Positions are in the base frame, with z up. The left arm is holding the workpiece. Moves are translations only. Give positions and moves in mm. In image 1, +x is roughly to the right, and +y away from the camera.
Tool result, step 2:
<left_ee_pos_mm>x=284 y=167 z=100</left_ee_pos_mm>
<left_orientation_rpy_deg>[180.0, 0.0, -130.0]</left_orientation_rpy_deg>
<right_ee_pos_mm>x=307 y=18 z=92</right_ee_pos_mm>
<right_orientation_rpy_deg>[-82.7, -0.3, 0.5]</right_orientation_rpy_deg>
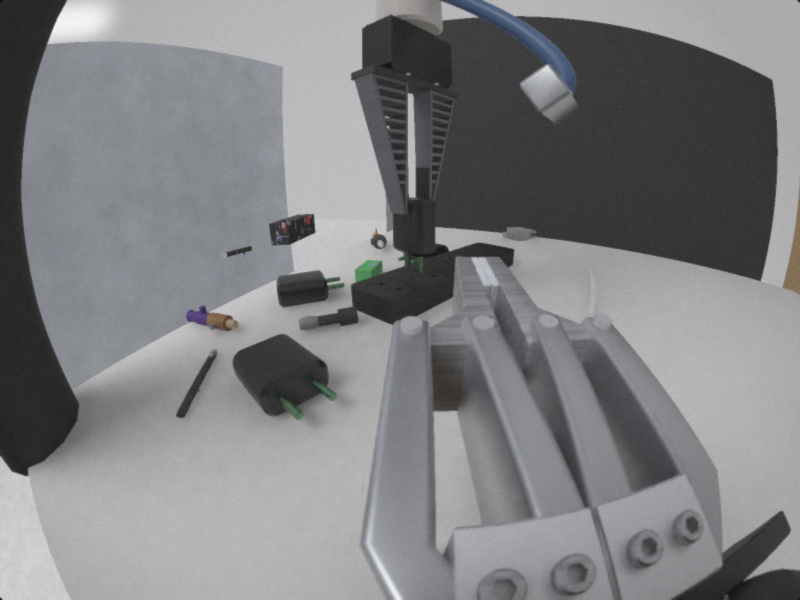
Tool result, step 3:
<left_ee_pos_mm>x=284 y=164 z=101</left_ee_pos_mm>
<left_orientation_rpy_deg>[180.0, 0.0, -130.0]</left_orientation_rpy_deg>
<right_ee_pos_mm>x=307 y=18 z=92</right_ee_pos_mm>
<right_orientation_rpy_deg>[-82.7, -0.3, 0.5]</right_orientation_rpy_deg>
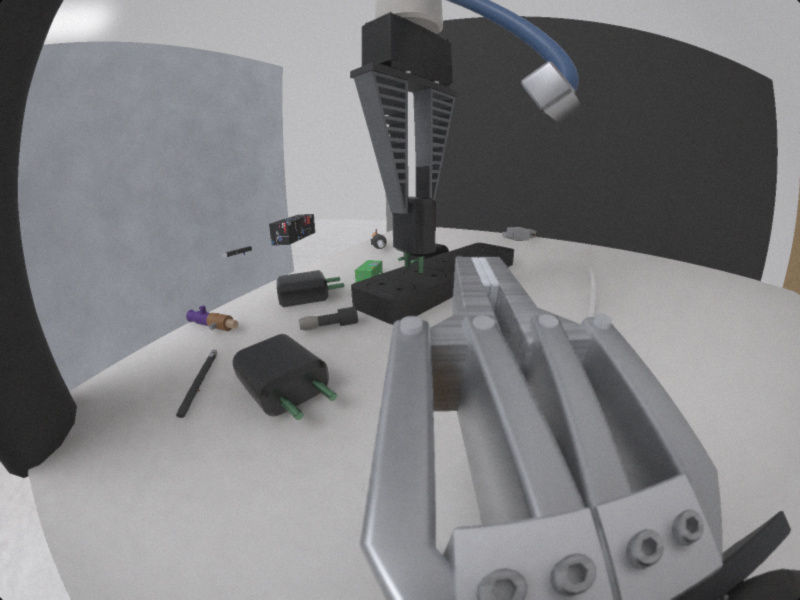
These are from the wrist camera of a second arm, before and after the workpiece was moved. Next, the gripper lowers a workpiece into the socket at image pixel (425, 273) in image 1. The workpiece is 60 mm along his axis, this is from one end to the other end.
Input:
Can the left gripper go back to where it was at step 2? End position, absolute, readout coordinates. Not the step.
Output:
x=284 y=167 z=100
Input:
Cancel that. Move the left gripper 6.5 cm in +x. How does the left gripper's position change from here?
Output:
x=65 y=0 z=0
